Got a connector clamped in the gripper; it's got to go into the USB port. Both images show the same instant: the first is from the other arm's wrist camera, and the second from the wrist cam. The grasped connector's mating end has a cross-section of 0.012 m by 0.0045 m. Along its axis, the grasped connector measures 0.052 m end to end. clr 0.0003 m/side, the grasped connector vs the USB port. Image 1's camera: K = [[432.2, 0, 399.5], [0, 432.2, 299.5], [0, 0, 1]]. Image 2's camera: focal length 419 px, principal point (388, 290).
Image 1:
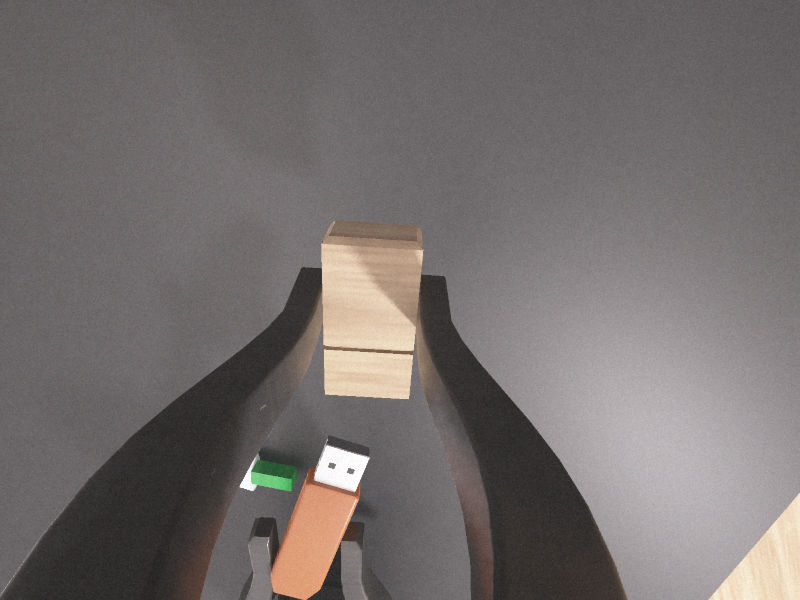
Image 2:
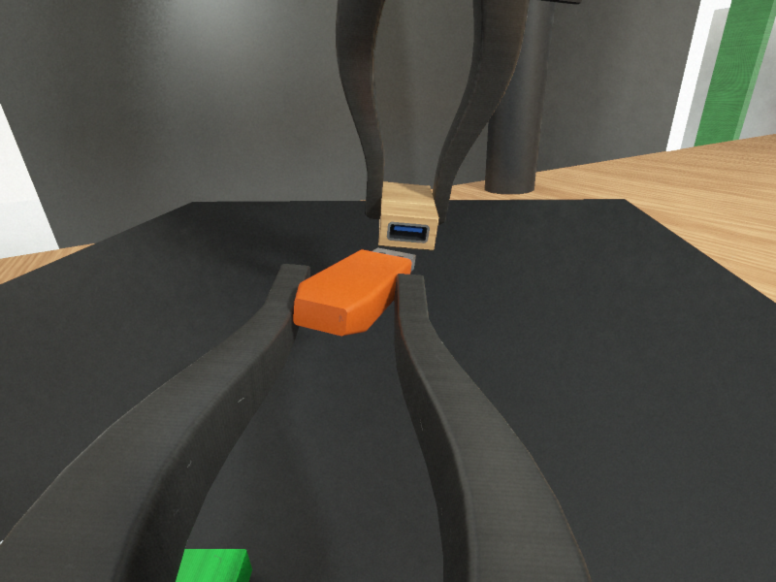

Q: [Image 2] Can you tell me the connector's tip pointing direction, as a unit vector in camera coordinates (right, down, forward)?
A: [0.28, -0.28, 0.92]

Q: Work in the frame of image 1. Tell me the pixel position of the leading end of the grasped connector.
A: (349, 446)

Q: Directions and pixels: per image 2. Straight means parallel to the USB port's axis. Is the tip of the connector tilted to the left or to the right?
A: The tip is tilted to the right.

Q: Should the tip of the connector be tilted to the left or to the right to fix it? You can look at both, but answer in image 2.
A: The tip should be tilted to the left.

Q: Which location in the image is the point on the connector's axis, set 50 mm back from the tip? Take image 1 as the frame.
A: (294, 581)

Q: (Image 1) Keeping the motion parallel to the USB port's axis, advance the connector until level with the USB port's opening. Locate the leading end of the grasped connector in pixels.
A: (349, 381)

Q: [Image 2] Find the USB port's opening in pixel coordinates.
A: (408, 232)

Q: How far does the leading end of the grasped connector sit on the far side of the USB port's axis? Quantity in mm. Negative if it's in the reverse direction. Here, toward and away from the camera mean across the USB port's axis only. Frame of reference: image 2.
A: -1.2

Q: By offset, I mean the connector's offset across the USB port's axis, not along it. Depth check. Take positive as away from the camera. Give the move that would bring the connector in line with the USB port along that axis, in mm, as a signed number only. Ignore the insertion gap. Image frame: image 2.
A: +1.2

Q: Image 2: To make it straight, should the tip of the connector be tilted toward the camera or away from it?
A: The tip should be tilted 15° toward the camera.

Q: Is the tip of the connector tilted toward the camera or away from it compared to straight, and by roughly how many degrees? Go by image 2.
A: Away from the camera, 15°

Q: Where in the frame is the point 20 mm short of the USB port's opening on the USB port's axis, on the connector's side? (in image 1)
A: (366, 440)

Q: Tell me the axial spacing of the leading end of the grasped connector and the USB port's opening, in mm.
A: 21.9 mm

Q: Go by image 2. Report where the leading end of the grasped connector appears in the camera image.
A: (395, 258)

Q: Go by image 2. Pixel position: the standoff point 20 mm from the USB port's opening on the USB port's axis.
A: (410, 258)

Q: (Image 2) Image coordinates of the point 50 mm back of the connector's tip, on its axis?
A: (325, 312)

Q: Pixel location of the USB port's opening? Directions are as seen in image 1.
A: (368, 381)

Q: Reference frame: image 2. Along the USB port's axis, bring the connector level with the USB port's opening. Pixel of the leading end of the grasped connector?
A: (394, 230)

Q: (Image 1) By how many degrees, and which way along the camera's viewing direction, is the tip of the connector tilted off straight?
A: 11° away from the camera

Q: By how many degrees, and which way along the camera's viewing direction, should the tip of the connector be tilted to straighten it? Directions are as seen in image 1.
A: 11° toward the camera
